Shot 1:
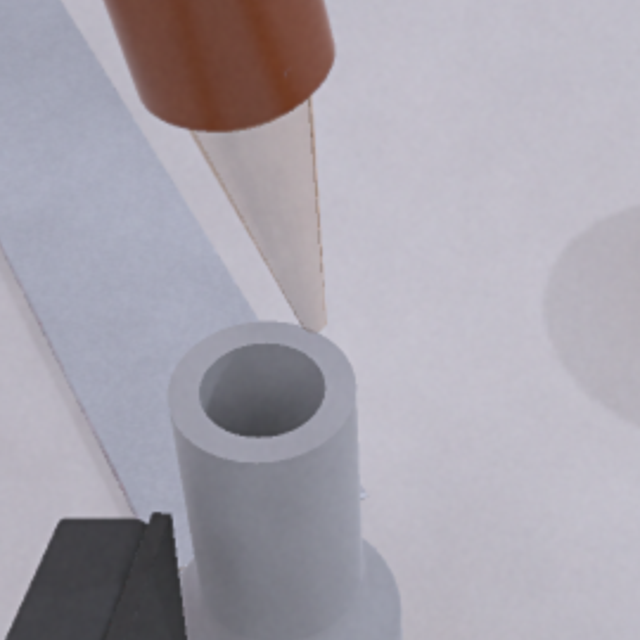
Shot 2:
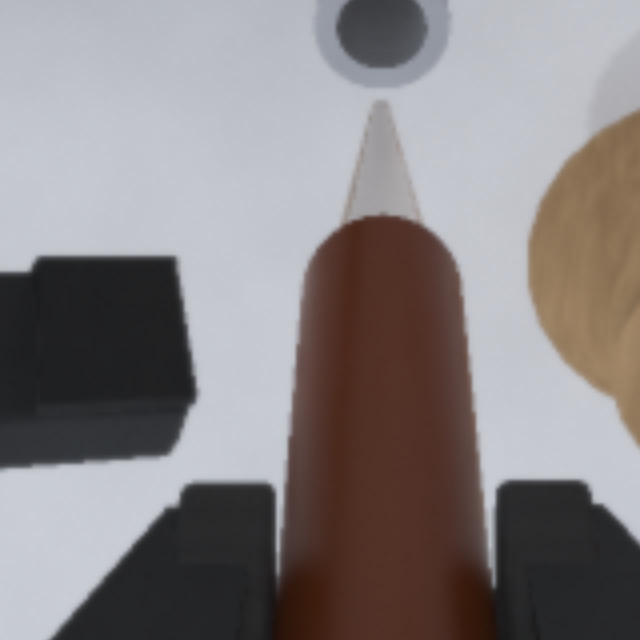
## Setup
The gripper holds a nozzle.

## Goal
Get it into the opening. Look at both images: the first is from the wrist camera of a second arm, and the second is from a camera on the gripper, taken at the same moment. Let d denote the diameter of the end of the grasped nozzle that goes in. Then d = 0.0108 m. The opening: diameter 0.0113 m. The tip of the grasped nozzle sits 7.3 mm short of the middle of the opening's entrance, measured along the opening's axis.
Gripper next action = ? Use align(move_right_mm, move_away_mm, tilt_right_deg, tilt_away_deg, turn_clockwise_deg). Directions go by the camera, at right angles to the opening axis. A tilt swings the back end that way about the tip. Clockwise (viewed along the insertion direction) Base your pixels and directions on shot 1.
align(-5.0, -0.7, 9, 0, 0)
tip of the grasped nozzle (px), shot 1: [314, 323]
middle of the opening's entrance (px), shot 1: [262, 389]
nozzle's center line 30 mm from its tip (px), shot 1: [231, 51]
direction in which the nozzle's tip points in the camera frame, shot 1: [0.10, 0.64, 0.76]
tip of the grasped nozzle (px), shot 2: [380, 108]
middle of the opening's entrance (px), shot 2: [381, 28]
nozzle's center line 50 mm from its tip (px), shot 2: [383, 515]
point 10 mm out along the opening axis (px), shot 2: [380, 86]
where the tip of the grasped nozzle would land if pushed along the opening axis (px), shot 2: [381, 64]
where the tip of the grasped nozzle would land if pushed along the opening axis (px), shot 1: [317, 378]
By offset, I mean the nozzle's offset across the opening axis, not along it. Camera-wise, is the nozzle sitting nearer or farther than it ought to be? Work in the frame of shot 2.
farther
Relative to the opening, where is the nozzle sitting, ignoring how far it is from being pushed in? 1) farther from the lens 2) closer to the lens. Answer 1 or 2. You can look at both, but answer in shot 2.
1
